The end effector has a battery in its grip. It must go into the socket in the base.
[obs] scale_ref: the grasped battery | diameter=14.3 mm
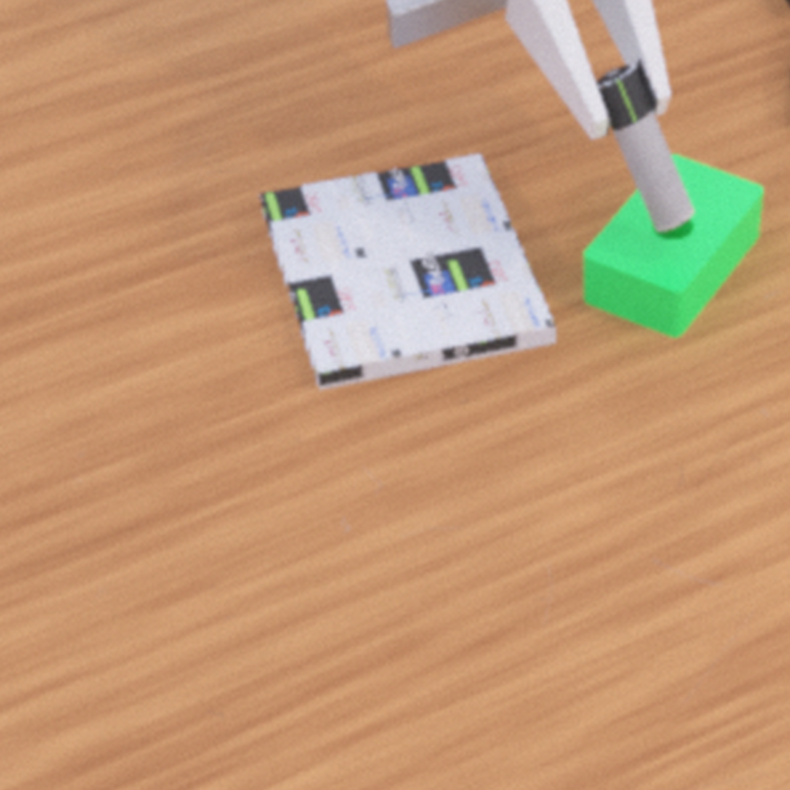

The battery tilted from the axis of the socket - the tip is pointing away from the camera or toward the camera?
toward

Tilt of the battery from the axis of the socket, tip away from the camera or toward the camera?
toward

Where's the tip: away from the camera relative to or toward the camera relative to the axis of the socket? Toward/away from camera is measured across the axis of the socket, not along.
toward

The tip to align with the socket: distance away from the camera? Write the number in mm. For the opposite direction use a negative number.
12.8

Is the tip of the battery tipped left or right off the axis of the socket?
right

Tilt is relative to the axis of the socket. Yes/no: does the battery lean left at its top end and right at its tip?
yes

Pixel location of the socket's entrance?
(672, 225)

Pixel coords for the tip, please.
(675, 220)

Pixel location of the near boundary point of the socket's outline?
(671, 239)

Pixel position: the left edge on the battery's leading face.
(655, 229)

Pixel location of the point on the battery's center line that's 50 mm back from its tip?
(613, 74)

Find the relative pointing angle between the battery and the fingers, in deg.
33 deg

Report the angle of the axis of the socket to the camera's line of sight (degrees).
52 deg

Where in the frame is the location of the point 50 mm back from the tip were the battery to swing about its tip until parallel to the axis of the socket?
(682, 84)

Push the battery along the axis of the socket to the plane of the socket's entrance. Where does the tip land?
(673, 250)
